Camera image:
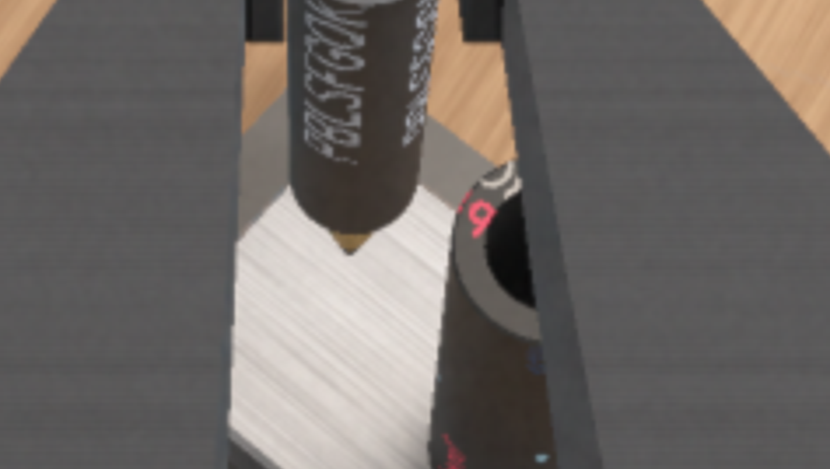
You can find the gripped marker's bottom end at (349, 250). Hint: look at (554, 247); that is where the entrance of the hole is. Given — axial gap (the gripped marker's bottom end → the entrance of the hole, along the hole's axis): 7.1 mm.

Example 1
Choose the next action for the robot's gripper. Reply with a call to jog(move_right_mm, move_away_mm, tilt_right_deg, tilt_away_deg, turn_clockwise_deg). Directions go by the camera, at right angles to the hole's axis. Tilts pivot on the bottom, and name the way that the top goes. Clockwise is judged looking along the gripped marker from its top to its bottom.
jog(18.8, 5.8, -1, 5, 0)

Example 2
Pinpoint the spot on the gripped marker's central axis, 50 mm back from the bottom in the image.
(360, 48)

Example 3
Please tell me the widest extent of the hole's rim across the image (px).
142 px

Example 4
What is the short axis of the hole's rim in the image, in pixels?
129 px

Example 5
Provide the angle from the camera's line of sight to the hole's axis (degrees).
23°

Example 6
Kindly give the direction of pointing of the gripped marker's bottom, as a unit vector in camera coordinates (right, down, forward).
[0.00, 0.45, 0.90]

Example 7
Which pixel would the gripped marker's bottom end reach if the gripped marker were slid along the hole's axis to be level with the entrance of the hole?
(348, 279)

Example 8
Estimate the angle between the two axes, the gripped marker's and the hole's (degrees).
5°
